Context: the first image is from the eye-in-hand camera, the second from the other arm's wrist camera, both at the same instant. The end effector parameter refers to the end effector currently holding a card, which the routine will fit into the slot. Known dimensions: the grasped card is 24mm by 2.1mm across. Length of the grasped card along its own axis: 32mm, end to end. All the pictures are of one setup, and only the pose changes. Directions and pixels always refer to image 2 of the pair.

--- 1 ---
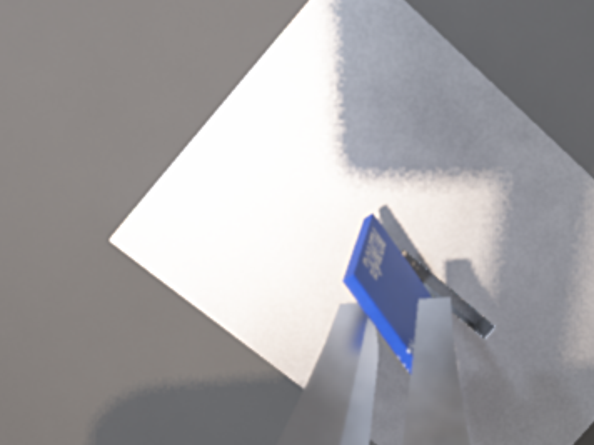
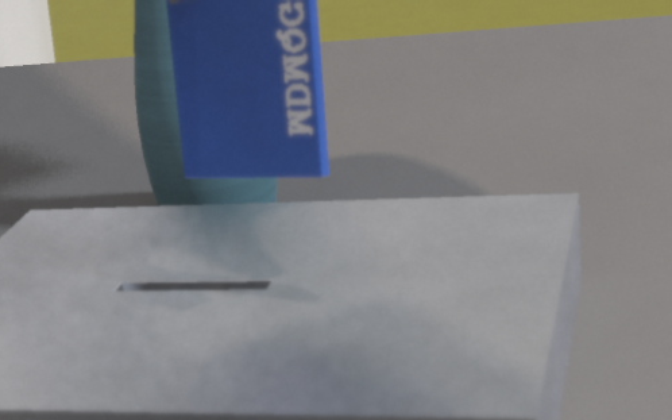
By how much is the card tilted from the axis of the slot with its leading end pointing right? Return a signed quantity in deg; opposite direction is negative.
-4.5

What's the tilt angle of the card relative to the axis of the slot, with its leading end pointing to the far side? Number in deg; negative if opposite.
-12.5

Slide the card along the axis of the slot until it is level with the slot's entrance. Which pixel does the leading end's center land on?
(272, 285)

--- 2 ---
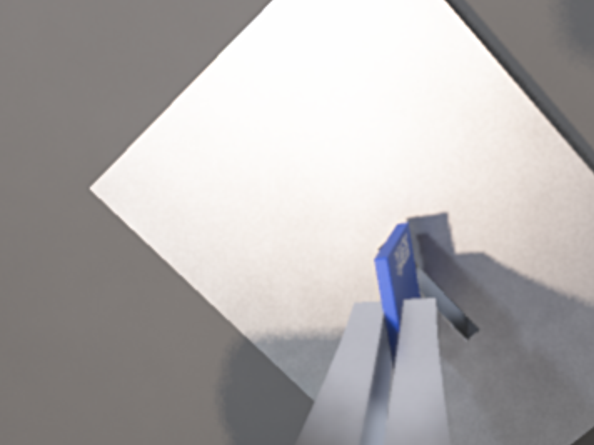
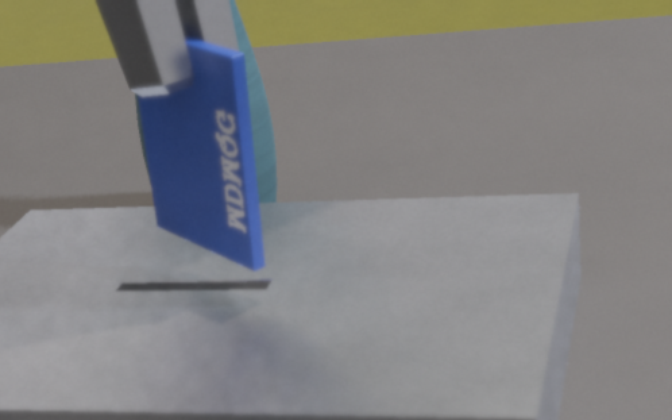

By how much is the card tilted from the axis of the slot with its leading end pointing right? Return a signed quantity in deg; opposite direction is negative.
-3.0

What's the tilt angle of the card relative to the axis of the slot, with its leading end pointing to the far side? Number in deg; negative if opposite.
3.6

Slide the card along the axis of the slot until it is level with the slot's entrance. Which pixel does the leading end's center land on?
(216, 285)

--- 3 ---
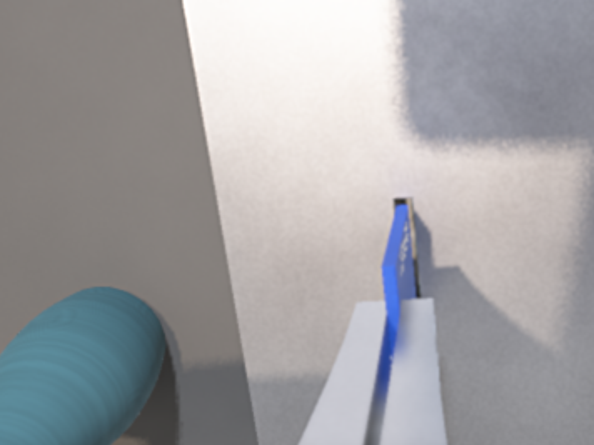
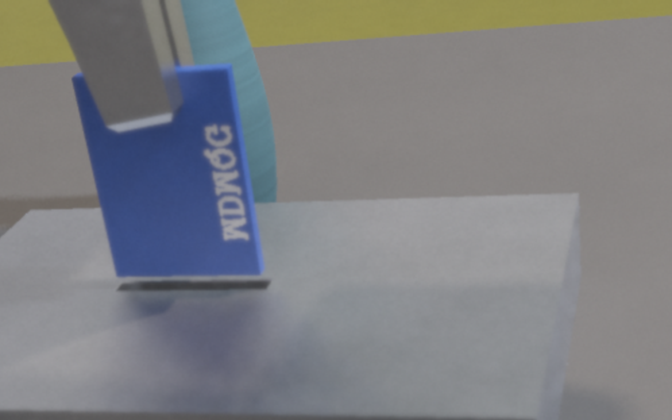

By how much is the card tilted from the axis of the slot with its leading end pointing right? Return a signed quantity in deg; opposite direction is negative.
0.0

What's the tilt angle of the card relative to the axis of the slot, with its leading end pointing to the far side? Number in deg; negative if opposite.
0.0

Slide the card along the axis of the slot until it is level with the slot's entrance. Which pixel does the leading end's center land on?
(192, 285)
